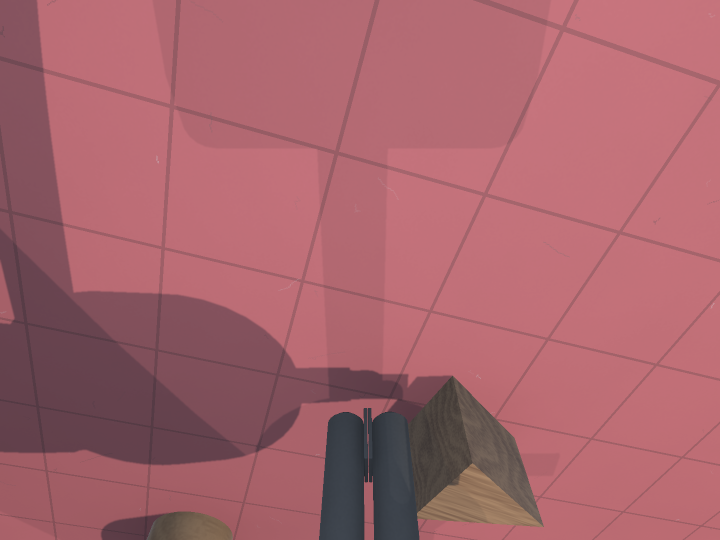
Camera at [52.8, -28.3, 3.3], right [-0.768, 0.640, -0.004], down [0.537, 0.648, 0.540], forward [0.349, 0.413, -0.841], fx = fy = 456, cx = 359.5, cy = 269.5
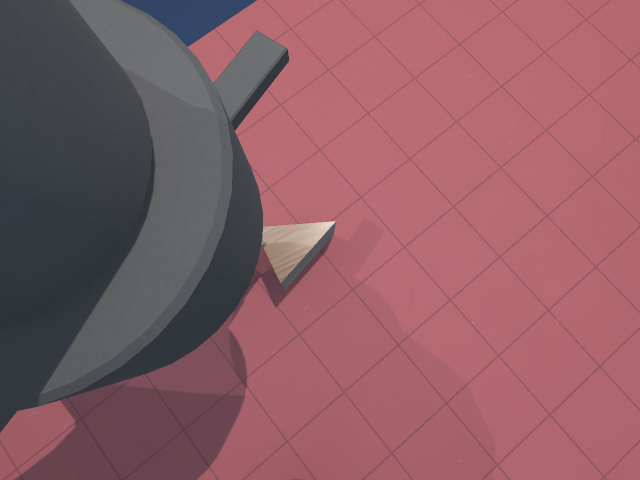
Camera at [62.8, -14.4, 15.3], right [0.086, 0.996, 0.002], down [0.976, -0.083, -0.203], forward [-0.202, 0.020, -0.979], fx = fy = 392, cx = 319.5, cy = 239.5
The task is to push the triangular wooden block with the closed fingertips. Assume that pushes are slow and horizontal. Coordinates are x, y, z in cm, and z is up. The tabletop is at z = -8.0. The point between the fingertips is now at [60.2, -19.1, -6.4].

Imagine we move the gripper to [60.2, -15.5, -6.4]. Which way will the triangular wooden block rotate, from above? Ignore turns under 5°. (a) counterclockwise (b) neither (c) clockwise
a

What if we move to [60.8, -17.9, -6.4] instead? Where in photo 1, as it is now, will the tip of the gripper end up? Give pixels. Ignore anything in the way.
[375, 444]

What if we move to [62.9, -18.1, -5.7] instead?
[324, 486]

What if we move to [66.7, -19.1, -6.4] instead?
[231, 494]
